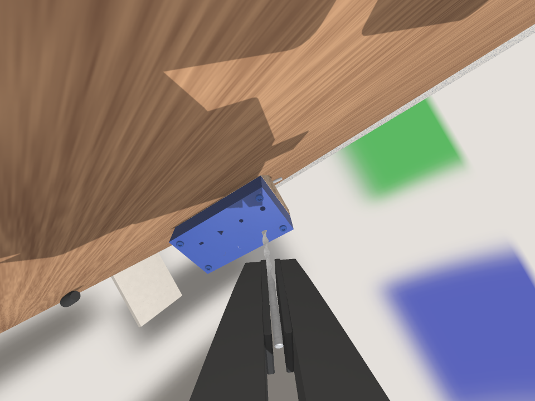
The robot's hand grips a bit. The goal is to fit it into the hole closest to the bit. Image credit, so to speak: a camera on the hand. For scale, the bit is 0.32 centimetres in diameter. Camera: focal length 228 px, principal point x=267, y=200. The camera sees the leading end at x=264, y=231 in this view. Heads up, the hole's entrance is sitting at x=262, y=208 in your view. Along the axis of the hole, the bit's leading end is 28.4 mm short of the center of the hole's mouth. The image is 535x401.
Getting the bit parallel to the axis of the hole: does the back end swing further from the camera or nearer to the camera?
Nearer
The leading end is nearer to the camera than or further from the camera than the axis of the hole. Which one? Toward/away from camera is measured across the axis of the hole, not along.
Nearer
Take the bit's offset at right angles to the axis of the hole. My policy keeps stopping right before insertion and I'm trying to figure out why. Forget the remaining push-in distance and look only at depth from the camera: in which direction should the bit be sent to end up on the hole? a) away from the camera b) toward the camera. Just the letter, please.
a
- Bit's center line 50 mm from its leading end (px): x=276, y=327
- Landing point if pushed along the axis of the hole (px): x=261, y=202
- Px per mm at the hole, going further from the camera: 1.3
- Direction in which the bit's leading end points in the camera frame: [-0.10, -0.59, 0.80]
